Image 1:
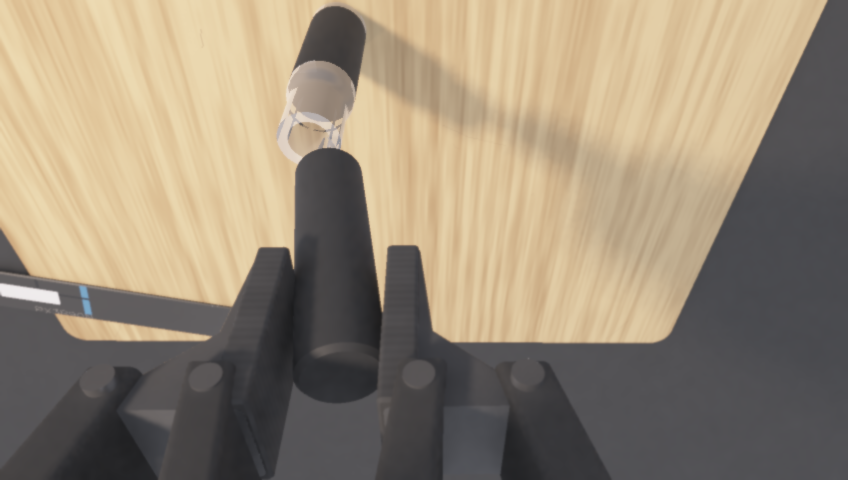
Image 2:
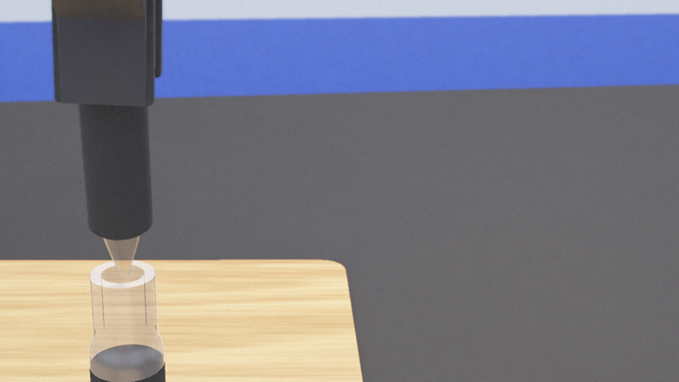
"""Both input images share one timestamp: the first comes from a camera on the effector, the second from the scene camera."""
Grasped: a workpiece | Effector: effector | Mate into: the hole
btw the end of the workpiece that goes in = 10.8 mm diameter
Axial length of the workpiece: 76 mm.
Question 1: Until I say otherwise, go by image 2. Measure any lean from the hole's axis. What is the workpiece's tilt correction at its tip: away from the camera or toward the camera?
The tip needs 9° toward the camera.

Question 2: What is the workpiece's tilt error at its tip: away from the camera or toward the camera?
The tip is off by 9° away from the camera.

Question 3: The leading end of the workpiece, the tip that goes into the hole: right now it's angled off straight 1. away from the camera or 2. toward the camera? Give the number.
1

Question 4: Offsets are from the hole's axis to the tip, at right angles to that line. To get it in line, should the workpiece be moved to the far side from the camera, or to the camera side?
To the far side from the camera, 5 mm.

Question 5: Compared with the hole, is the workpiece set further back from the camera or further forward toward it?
Further forward
